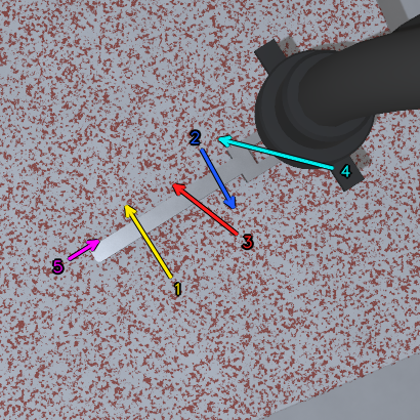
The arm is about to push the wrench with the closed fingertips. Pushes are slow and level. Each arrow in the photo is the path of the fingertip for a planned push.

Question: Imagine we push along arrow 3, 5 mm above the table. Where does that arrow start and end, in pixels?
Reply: From (236, 233) to (174, 185)

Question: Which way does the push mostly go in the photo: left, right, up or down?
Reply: left

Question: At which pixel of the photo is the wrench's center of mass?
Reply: (190, 195)

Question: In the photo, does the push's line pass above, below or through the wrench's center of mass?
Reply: Through it

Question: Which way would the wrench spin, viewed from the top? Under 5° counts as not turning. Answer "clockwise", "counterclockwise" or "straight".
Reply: straight
